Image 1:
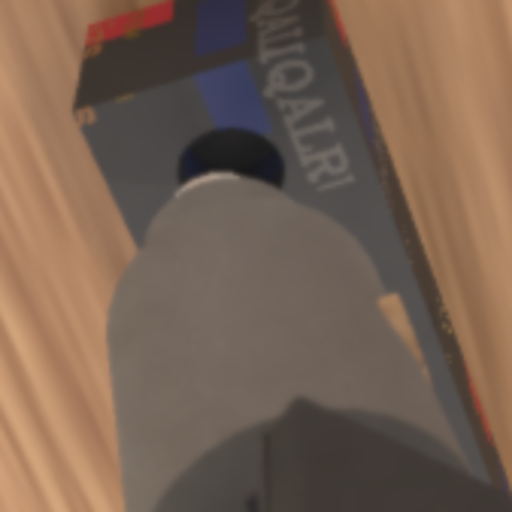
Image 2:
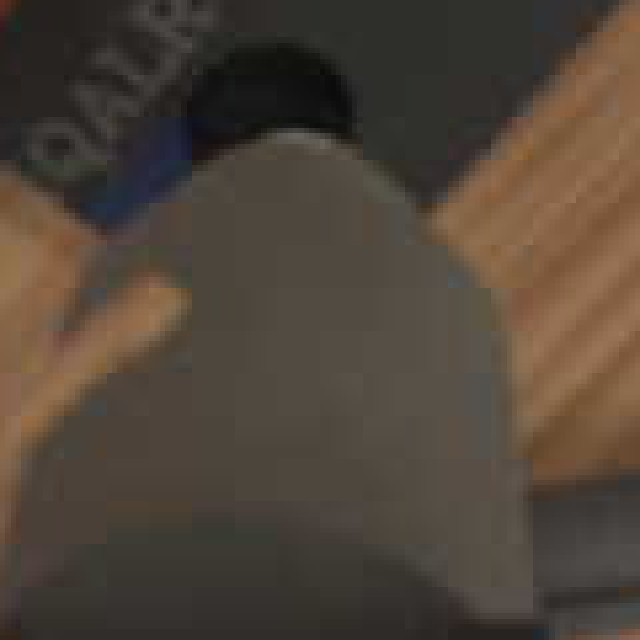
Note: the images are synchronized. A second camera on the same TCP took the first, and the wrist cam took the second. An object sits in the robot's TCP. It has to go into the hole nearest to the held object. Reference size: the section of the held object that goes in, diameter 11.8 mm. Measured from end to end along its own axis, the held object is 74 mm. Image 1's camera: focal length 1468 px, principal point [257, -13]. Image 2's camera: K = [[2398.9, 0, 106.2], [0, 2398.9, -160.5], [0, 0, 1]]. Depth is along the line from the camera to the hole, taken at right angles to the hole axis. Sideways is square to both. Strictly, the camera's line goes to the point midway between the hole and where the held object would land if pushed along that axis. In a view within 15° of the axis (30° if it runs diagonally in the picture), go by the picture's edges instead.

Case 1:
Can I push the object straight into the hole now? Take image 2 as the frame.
No. Swing the object's rear end 11 deg to the right and 6 deg away from the viewer, pivoting on its tip. Move the object 1.8 mm toward the viewer. Then slide it straight in.

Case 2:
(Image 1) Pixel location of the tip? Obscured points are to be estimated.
[214, 212]

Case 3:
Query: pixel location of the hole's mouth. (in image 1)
[231, 173]

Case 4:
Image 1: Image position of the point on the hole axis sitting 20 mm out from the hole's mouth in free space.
[229, 288]

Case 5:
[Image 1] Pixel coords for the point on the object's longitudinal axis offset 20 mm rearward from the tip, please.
[241, 306]

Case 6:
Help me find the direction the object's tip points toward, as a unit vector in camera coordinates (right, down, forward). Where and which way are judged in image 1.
[-0.15, -0.30, 0.94]

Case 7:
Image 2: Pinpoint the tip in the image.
[298, 198]

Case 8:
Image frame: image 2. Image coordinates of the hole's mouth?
[269, 123]

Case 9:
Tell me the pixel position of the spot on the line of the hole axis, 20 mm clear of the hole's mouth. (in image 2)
[325, 270]

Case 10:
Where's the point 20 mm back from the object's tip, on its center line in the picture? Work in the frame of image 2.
[284, 350]

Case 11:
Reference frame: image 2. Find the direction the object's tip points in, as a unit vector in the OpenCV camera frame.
[0.12, -0.30, 0.95]

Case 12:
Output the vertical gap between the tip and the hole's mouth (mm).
7.7

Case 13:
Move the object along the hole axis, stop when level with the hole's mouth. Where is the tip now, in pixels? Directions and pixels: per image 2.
[278, 145]

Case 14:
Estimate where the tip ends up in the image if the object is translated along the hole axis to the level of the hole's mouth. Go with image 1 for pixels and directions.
[215, 171]
